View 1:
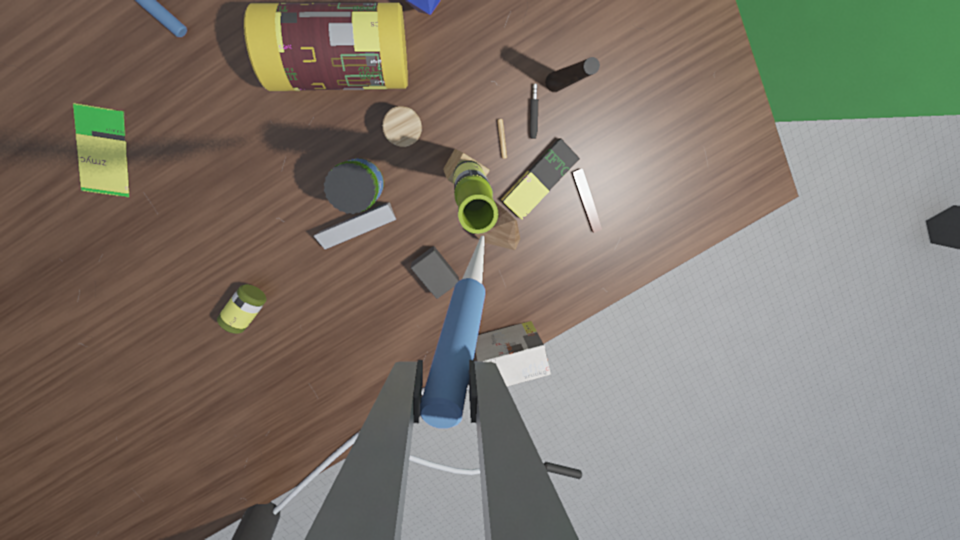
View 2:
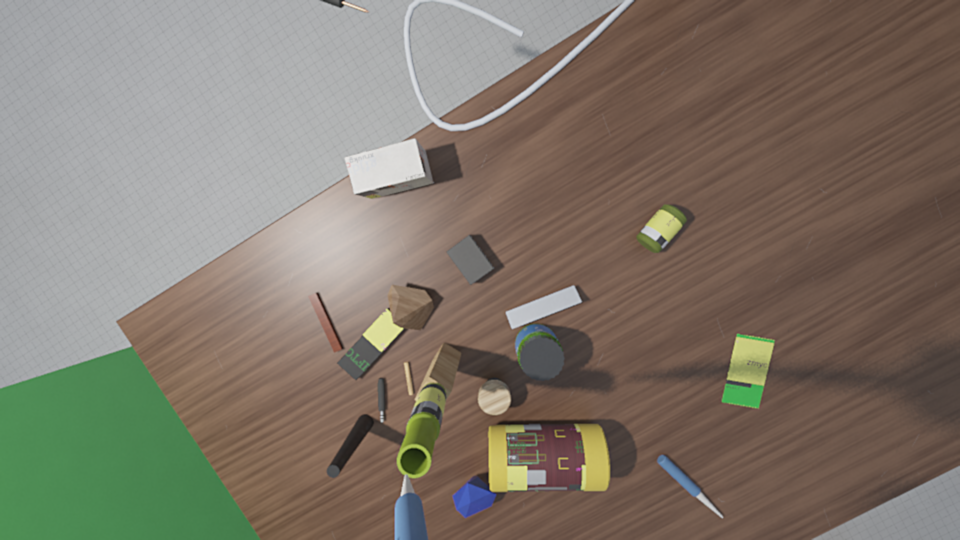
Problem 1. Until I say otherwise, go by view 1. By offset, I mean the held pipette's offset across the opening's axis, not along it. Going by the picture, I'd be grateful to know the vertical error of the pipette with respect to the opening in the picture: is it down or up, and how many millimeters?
Down, 4.2 mm
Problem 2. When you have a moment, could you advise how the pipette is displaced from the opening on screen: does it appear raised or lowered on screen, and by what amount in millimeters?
Lowered, 4.2 mm
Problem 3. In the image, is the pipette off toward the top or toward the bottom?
Bottom
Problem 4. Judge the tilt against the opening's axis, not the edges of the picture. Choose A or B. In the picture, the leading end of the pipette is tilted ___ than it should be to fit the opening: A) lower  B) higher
B
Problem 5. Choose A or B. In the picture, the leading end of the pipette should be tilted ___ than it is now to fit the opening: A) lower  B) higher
A
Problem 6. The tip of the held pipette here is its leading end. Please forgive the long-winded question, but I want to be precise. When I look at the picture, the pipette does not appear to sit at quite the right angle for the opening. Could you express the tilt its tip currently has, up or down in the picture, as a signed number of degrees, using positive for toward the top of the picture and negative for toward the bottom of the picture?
+10°
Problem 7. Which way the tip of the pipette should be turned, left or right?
It should be turned to the left.
